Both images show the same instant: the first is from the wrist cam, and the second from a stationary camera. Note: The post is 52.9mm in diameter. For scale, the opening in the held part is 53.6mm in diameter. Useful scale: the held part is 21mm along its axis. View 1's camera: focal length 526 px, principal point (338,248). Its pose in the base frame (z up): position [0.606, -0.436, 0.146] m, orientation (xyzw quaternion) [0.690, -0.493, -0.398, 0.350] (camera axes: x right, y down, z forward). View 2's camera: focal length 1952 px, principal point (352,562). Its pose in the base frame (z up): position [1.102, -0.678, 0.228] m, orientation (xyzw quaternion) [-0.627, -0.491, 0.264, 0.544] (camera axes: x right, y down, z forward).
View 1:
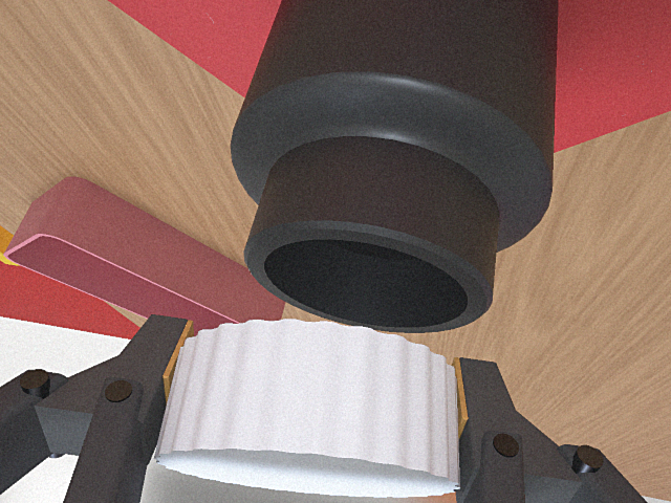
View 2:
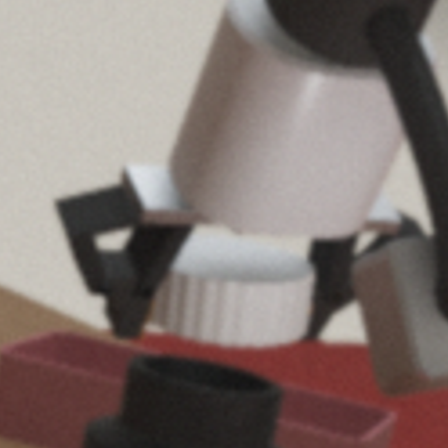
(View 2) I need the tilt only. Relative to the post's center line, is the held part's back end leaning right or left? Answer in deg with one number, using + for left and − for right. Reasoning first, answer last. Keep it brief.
Leading end at (222,318)
20 mm back along its center line: (228,260)
If it were straight, that would be at (233,259)
The difference has a component of 4.3 px left
At about 3.04 px/mm, that's 4.3 / 3.04 = 1.4 mm
Its back end leans asin(1.4 / 20) = 4° that way, so its leading end points right
So: 4
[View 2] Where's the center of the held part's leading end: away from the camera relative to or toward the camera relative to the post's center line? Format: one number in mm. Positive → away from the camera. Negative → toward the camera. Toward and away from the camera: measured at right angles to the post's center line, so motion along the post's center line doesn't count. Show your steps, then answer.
View 2: leading end at (222,318), post at (207,374)
View 1: leading end at (317,372), post at (363,290)
Let g be the gap along the axis, d the offset away from view 2's camera, and s the offset to the right in view 2
s ≈ 1.5 mm
In view 2 it looks 19.0 mm out along the axis: 0.98 g + 0.19 d = 19.0
In view 1 it looks -6.0 mm across the axis (right is positive): -0.51 d - 0.86 s = -6.0
Solving: g = 17.6 mm, d = 9.2 mm
So: 9.2
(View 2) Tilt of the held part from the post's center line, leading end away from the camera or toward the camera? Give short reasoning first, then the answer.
If it were straight, the held part would be seen about 81° from end-on
It's seen about 74° from end-on
Its back end leans 81 - 74 = 7° toward the camera, so its leading end points away from the camera
So: away
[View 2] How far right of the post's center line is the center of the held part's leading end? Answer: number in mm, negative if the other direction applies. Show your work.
Leading end at (222,318), post at (207,374)
Gap along the axis ≈ 17.5 mm
Pushed straight on, it lands at (212,369)
Its miss has a component of 4.4 px right
Scale that way ≈ 3.01 px/mm
Offset = 4.4 / 3.01 = 1.5 mm
So: 1.5
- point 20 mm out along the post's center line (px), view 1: (344,382)
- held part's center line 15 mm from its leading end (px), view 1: (310,447)
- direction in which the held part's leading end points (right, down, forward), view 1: [0.08, -0.86, 0.50]
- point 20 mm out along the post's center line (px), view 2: (218,315)
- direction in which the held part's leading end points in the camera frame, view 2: [-0.14, 0.91, 0.39]
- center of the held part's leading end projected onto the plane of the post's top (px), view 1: (334,296)
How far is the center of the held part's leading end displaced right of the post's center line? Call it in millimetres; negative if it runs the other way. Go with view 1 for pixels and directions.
-5.8
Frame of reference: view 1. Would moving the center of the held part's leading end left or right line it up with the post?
right
